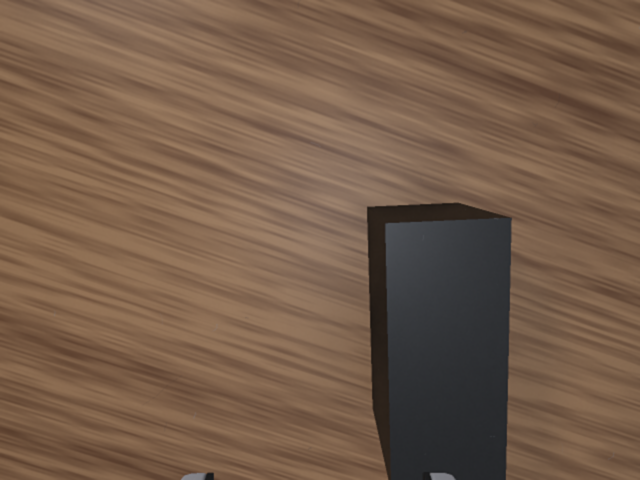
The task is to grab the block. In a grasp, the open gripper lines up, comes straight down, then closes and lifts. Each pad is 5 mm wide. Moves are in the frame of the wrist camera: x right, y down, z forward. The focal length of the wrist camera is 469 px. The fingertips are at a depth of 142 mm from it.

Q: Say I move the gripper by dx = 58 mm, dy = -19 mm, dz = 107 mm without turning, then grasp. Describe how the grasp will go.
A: It's held firmly, and lifts cleanly.
